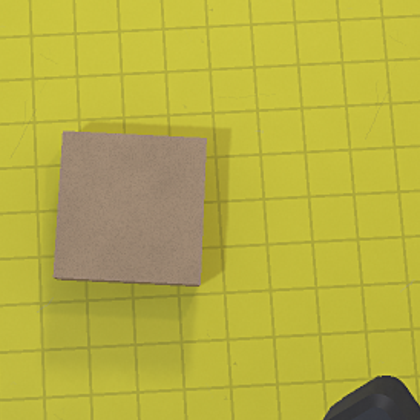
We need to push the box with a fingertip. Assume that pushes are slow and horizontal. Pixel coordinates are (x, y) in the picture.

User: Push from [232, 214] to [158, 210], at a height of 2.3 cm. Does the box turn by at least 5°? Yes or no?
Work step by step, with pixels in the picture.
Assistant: In the picture, it goes mostly left.
The center of mass is at [131, 209].
The push's line passes through the center of mass.
Pushing left, through the center of mass, slides it with almost no turn.
Answer: No
